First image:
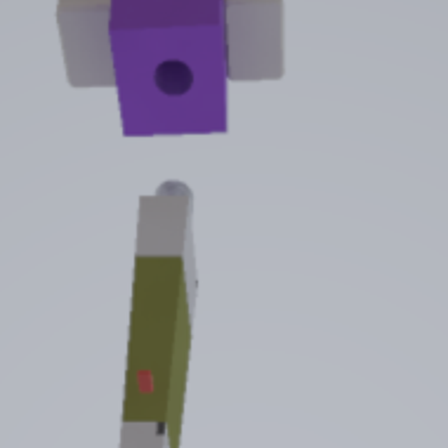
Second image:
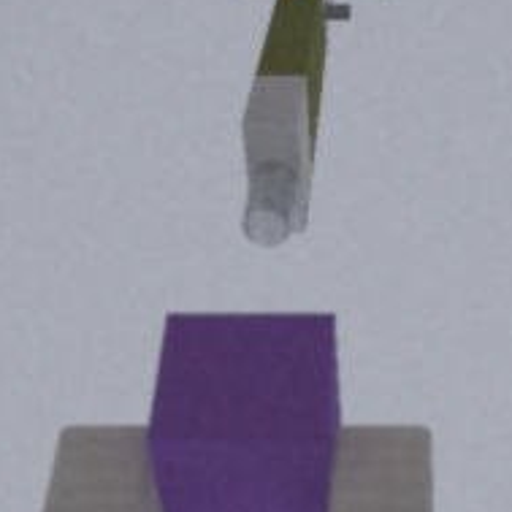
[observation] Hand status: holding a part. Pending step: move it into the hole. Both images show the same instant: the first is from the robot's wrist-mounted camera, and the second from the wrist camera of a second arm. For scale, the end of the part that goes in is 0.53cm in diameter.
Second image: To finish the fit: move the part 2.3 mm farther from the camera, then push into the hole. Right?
No. That move goes the wrong way. Swing the part's back end 3 deg left, pivoting on its leading end. Shift the part 2.3 mm closer to the camera. Then guide it straight in.
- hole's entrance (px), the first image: [173, 78]
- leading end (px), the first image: [174, 195]
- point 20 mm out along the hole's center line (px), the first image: [169, 164]
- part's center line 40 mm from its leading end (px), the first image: [152, 425]
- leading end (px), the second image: [265, 228]
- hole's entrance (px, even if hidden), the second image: [252, 370]
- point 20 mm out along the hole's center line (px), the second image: [266, 235]
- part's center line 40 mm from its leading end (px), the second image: [301, 35]
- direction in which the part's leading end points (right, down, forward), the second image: [-0.06, 0.75, -0.65]
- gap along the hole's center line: 23.8 mm
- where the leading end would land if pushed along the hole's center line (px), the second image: [249, 386]
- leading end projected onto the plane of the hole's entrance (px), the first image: [178, 92]
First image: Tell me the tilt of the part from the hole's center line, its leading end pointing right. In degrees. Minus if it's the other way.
+2
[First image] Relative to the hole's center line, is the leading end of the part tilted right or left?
right
